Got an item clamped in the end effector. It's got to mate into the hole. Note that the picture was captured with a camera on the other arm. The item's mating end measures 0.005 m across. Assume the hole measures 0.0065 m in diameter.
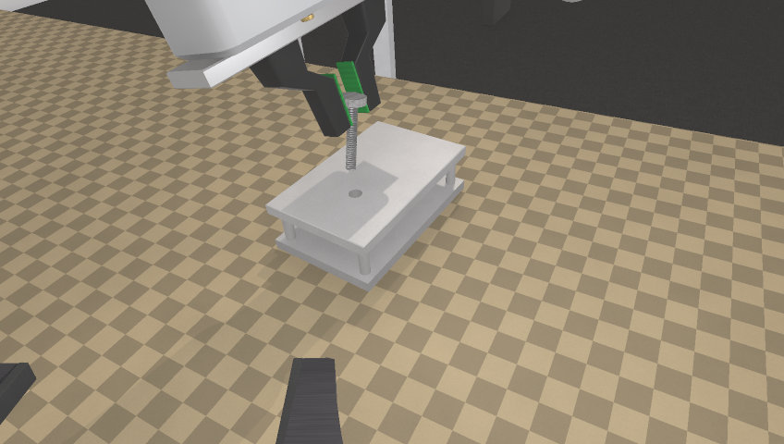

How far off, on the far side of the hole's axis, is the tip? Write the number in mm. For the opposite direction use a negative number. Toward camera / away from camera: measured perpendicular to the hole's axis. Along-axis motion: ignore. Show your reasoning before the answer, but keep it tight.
Tip at [350, 168], hole at [355, 193]
Gap along the axis ≈ 7.6 mm
Pushed straight in, it lands at [352, 182]
Its miss has a component of 11.8 px farther from the camera
Scale that way ≈ 1.25 px/mm
Offset = 11.8 / 1.25 = 9.4 mm
Answer: 9.4
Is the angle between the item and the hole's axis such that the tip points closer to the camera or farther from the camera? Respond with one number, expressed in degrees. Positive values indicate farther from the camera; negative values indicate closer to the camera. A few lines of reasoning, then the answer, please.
If it were straight, the item would be seen about 57° from end-on
It's seen about 65° from end-on
Its top leans 65 - 57 = 8° farther from the camera, so its tip points closer to the camera
Answer: -8
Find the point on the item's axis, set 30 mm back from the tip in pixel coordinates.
[352, 105]
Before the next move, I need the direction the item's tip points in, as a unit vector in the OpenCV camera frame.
[-0.07, 0.86, 0.51]
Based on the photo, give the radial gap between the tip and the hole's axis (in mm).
9.4 mm
